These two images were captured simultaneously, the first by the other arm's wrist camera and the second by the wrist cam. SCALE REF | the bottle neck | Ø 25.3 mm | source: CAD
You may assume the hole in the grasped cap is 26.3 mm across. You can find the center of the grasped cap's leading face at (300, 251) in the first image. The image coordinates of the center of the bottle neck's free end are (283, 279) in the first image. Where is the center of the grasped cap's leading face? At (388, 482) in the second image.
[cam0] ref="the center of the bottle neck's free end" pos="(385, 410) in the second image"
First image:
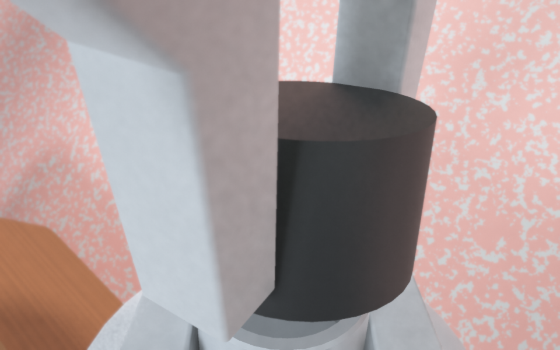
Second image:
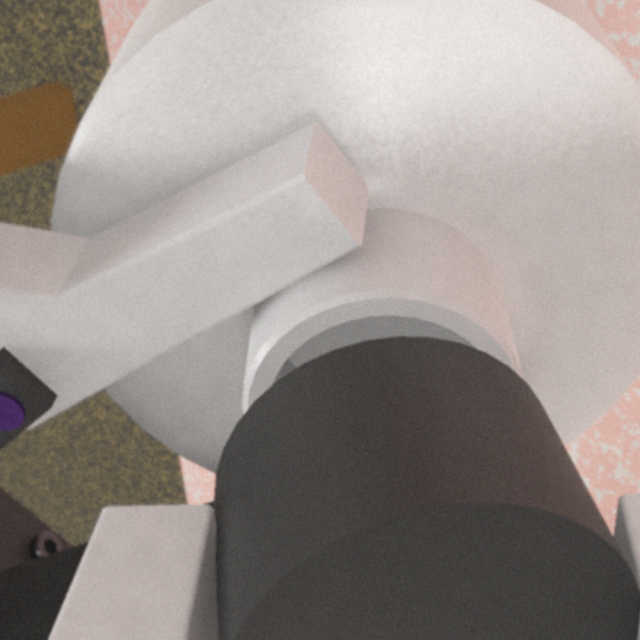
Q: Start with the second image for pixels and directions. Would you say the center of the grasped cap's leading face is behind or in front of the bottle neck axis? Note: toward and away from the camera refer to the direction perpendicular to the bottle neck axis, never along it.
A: Behind

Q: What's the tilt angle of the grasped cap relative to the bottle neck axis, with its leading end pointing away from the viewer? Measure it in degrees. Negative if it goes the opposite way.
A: 4

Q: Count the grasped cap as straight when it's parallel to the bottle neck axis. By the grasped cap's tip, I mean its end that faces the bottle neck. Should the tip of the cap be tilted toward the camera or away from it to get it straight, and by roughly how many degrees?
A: Toward the camera, 4°

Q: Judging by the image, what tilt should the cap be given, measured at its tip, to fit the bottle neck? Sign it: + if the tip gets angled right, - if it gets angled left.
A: 8°

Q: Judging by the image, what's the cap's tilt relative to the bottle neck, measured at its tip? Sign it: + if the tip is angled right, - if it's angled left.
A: -8°
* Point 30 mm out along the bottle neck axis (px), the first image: (291, 78)
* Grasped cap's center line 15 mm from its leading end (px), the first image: (306, 145)
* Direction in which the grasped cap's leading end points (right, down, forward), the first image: [-0.03, 0.93, 0.37]
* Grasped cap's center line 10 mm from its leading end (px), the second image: (411, 565)
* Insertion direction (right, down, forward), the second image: [-0.07, -0.53, 0.84]
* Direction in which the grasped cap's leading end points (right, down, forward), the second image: [-0.20, -0.45, 0.87]
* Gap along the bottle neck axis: 0.6 cm
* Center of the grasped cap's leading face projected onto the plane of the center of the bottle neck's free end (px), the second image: (385, 431)
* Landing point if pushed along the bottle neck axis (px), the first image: (298, 286)
